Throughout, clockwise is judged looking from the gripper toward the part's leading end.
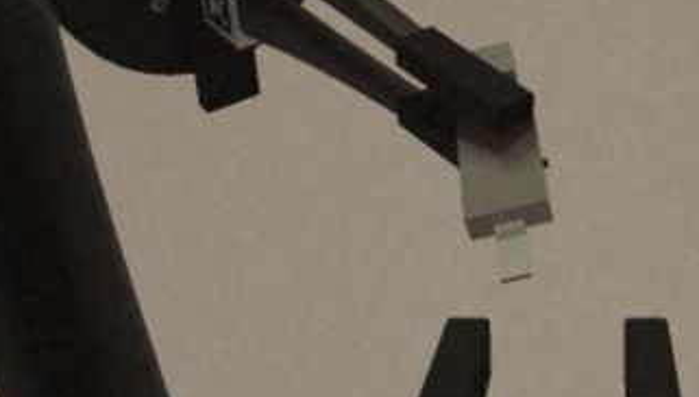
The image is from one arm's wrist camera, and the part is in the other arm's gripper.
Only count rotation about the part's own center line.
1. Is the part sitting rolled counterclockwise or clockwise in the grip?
clockwise
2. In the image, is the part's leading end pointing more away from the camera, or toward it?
toward
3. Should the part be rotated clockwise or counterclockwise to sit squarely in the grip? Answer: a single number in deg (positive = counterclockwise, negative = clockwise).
16
